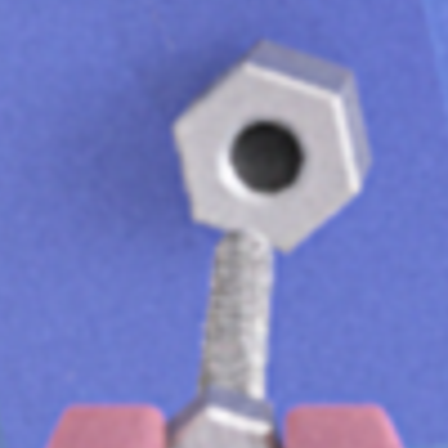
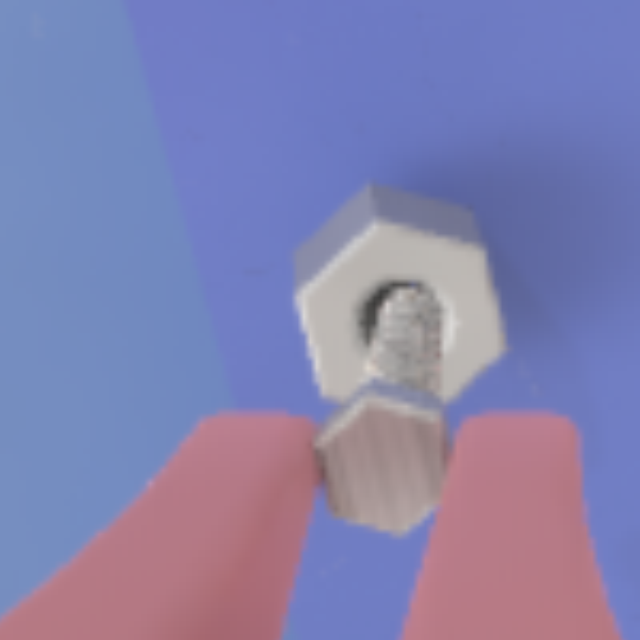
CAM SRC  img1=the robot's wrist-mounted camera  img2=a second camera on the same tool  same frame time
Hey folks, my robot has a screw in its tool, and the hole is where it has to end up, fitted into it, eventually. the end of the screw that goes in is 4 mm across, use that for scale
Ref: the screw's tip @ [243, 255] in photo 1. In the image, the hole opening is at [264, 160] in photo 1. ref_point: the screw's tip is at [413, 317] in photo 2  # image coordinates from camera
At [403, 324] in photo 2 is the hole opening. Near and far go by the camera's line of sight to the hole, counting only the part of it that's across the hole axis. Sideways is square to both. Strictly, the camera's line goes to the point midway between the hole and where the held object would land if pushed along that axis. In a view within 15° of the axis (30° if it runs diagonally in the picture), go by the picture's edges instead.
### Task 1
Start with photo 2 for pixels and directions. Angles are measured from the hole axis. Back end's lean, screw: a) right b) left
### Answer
b
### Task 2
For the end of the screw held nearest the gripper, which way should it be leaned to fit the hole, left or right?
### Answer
right
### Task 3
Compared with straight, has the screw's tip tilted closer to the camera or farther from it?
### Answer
Farther from the camera.
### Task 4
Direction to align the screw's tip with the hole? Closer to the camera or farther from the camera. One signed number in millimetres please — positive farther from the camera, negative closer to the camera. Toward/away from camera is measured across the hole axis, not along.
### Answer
3.9
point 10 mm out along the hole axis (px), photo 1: [245, 195]
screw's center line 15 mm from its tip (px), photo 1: [234, 344]
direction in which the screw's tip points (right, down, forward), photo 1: [0.04, -0.24, 0.97]
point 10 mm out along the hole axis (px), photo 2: [413, 377]
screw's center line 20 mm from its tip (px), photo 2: [397, 402]
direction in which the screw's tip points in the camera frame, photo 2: [-0.04, -0.12, 0.99]
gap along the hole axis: 10.7 mm
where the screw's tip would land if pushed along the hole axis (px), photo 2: [402, 265]
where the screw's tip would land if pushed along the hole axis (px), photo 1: [264, 214]
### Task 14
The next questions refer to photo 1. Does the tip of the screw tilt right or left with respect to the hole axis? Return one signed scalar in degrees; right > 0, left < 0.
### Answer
-8
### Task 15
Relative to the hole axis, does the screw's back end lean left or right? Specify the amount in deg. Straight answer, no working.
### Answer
8° right
